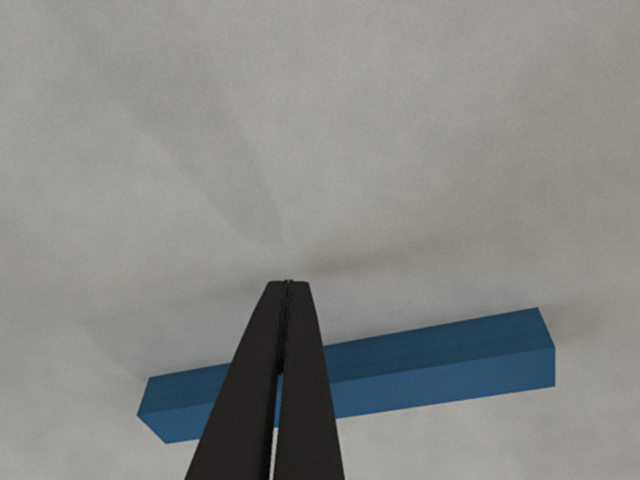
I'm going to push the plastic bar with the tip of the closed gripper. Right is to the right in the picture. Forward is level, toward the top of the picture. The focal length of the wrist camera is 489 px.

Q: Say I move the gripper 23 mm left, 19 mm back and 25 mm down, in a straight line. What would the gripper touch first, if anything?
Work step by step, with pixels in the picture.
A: Path of the gripper's tip: (289, 287) to (230, 273)
Height above the table: 6 mm to -19 mm
After 10 mm, a finger hits the table at (273, 275).
Answer: The table

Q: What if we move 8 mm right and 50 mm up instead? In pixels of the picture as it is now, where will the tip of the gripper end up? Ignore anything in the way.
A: (311, 463)

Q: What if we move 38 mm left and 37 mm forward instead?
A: (122, 175)
